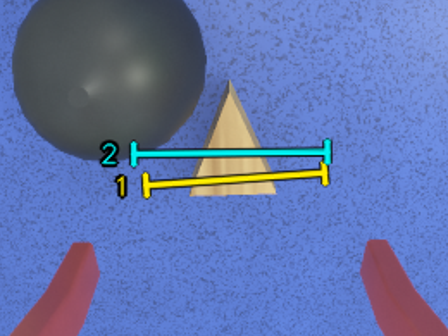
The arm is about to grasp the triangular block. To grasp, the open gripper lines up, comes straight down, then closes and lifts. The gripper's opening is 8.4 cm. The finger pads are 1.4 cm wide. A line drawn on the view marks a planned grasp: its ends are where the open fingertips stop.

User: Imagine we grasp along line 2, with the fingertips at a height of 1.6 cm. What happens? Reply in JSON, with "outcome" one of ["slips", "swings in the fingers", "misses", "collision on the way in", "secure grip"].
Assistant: {"outcome": "secure grip"}
